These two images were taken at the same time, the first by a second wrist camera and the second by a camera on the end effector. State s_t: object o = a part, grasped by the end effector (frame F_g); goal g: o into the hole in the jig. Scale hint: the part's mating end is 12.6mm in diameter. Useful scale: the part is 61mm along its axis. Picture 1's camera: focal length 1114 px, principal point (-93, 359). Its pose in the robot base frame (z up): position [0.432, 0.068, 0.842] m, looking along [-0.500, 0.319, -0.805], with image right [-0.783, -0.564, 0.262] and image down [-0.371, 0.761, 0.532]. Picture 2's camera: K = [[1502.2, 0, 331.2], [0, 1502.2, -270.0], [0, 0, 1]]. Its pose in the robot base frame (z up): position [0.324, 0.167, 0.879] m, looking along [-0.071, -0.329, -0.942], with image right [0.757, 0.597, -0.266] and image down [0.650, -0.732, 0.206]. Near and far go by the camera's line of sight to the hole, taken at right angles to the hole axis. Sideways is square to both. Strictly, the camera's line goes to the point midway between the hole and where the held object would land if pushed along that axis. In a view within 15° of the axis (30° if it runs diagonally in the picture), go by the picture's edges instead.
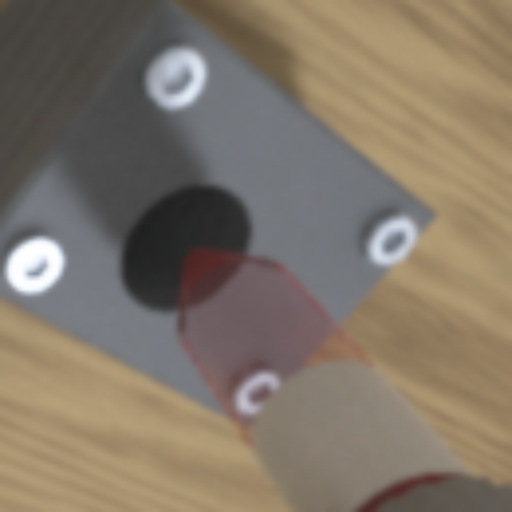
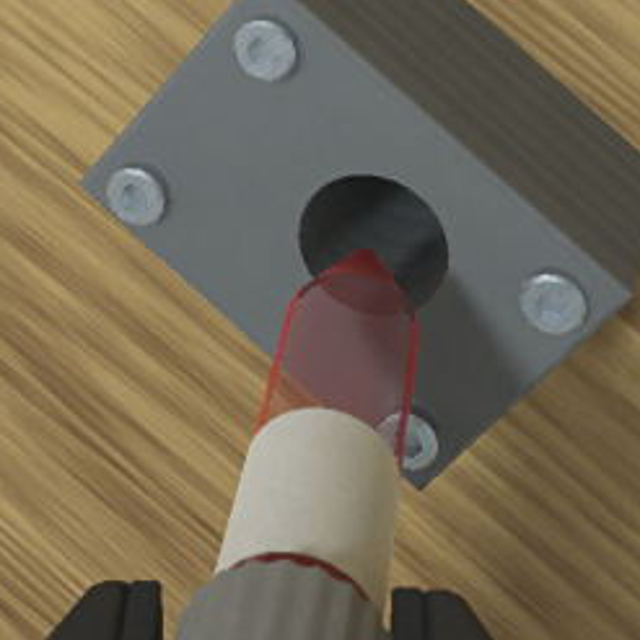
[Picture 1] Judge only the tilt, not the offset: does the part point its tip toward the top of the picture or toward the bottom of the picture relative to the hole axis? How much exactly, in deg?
5 degrees up

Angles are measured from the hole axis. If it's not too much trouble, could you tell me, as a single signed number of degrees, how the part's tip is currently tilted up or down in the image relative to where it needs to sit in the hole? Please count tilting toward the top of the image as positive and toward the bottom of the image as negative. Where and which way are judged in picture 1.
+5°

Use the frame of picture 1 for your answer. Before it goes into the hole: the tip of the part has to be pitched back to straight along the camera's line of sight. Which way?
Toward the lens

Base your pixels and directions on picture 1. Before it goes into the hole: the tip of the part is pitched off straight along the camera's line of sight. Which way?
Away from the lens

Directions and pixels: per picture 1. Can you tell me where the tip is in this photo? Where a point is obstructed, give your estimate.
(198, 261)

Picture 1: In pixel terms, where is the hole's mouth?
(186, 250)

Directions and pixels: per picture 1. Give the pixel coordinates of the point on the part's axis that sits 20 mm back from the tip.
(274, 359)

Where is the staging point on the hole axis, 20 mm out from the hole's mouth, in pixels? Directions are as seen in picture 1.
(283, 344)

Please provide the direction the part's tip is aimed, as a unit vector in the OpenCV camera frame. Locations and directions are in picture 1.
[-0.13, -0.53, 0.84]

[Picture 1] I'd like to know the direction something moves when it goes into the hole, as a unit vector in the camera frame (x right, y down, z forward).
[-0.26, -0.53, 0.81]

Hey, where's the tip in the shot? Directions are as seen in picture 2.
(365, 262)

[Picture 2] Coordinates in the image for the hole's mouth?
(372, 246)

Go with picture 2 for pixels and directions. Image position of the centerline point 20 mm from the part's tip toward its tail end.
(339, 393)

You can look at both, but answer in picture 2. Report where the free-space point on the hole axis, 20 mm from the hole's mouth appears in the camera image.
(319, 364)

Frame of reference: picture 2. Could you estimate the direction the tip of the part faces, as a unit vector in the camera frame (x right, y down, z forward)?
[0.14, -0.23, 0.96]

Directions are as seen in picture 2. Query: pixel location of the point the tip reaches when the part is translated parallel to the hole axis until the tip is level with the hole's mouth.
(372, 247)

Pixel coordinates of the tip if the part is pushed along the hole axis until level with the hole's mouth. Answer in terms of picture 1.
(186, 249)
